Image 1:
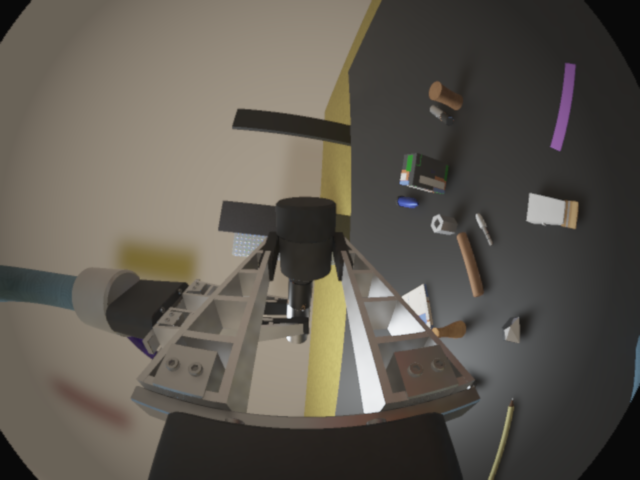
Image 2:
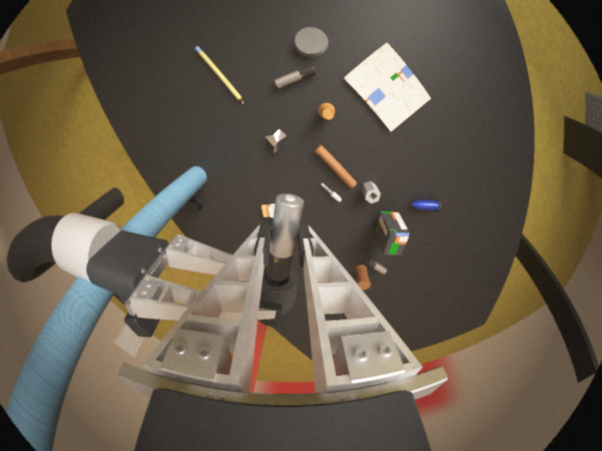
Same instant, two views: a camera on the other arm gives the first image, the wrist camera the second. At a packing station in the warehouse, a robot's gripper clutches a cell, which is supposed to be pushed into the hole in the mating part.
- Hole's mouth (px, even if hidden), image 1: [305, 268]
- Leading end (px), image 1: [301, 277]
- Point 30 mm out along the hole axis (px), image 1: [305, 303]
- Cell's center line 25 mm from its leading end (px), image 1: [299, 303]
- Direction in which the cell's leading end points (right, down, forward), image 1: [0.07, -0.91, -0.40]
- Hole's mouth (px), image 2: [276, 276]
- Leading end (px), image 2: [277, 272]
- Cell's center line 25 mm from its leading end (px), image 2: [281, 248]
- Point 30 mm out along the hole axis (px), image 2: [278, 247]
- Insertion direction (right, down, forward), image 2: [-0.07, 0.89, 0.45]
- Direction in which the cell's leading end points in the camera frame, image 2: [-0.15, 0.85, 0.50]
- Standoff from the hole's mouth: 7.4 mm
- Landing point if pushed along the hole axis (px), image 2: [277, 279]
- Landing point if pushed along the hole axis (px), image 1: [301, 268]
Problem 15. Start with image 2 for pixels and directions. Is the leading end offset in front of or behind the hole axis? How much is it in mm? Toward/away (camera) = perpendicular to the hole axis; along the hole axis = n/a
3.4 mm in front
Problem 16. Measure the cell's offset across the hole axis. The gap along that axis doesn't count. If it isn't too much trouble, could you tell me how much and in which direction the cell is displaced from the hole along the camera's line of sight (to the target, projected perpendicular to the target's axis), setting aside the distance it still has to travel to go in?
3.4 mm toward the camera
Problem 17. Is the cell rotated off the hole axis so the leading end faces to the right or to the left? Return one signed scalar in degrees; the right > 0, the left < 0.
-4.5
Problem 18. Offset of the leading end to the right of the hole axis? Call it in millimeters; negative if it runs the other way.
0.5
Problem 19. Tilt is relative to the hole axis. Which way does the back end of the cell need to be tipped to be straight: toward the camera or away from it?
The back end needs to be tipped away from the camera.
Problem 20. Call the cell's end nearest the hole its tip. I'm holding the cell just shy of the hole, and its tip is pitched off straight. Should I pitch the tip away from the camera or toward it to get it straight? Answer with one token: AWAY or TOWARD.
TOWARD
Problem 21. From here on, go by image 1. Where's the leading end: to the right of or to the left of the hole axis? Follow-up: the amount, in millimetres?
3.4 mm left
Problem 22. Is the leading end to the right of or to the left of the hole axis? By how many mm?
3.4 mm left
